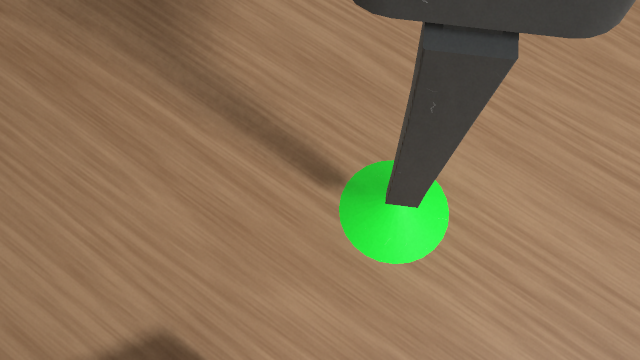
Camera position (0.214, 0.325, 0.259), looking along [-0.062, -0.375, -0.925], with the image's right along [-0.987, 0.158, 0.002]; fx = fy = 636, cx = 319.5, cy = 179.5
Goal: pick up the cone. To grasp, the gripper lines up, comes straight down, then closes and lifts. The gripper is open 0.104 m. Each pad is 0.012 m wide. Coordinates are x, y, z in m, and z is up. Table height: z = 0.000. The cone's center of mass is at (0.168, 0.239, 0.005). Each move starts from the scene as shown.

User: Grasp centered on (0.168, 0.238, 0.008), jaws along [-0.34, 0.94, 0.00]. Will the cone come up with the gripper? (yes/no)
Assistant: no

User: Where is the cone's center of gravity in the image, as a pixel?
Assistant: (395, 206)

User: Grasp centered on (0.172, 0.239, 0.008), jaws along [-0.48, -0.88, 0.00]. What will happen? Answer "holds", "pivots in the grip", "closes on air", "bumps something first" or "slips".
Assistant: slips
